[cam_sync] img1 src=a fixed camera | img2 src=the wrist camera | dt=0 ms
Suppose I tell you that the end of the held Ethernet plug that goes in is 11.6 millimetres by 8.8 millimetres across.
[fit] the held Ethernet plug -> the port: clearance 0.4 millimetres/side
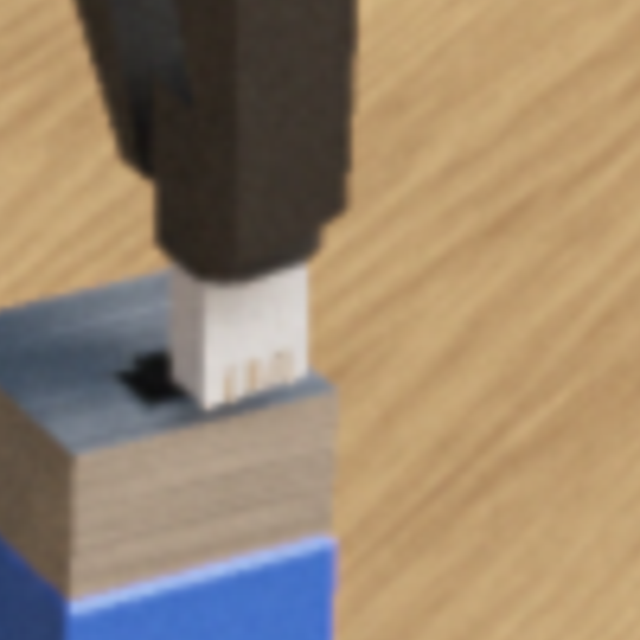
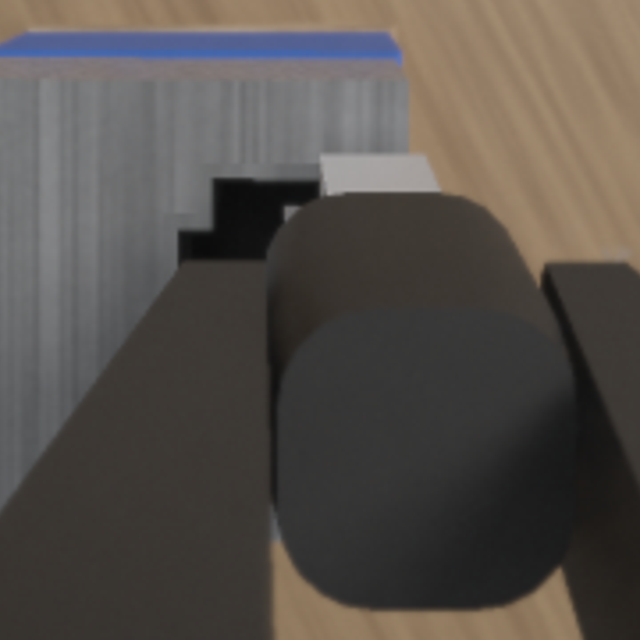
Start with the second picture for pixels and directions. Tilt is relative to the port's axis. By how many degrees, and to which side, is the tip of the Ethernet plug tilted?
1.9° to the left

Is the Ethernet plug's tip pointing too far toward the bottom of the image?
No

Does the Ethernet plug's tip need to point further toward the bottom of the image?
Yes

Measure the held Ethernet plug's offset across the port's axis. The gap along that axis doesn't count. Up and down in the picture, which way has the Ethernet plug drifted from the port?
Up

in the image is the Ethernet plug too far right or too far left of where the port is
too far right
